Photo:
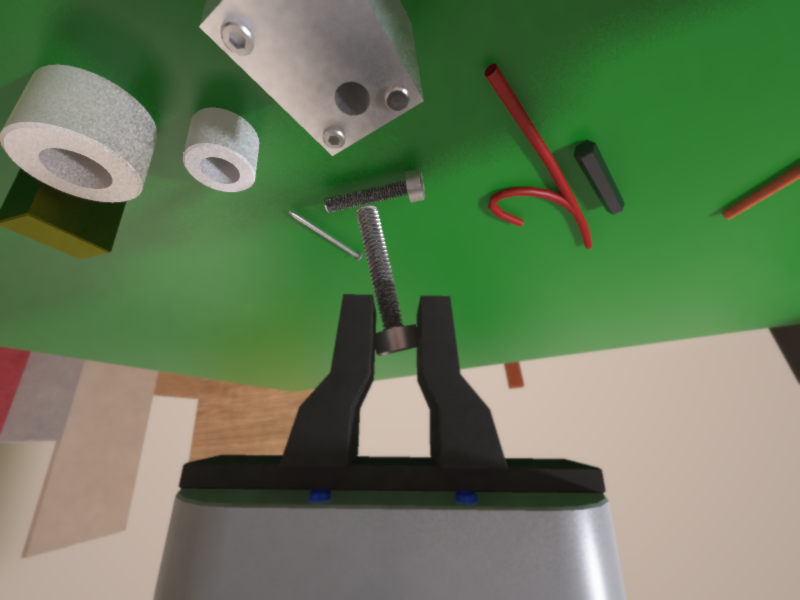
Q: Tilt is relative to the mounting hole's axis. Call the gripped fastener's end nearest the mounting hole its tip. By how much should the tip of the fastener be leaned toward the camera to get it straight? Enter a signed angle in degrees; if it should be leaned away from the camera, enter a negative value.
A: -13°
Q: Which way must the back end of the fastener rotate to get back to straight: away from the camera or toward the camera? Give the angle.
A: Toward the camera, 13°
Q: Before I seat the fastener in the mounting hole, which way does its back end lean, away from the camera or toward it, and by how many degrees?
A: Away from the camera, by 13 degrees.
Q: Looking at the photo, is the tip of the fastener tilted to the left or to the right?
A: To the left.
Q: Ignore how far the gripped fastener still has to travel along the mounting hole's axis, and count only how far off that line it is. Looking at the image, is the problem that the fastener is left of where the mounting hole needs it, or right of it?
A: It's right of it.
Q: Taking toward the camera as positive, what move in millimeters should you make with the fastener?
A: 35 mm
